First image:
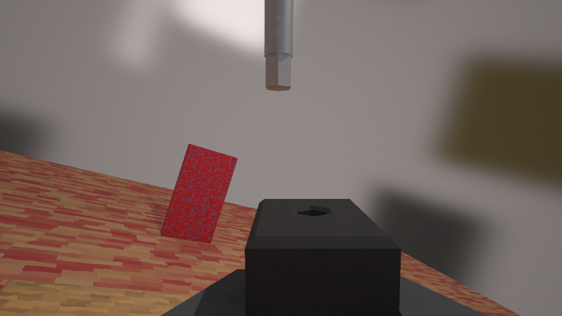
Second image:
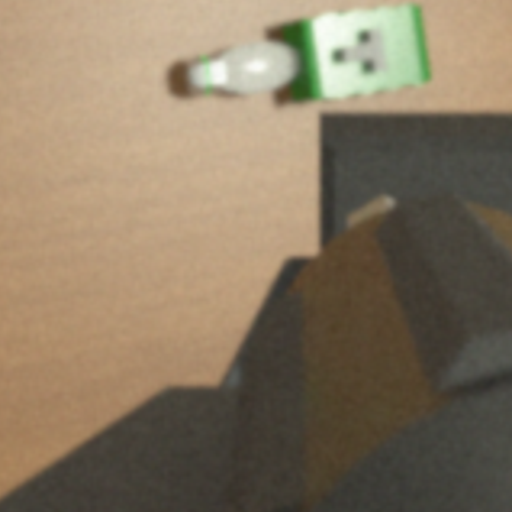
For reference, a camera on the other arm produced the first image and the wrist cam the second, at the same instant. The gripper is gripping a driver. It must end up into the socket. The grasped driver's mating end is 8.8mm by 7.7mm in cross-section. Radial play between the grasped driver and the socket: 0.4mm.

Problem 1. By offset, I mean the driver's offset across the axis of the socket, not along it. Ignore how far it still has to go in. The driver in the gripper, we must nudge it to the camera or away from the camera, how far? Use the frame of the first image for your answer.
To the camera, 10.0 mm.

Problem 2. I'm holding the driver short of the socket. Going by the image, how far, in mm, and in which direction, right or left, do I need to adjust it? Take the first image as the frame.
10.2 mm, right
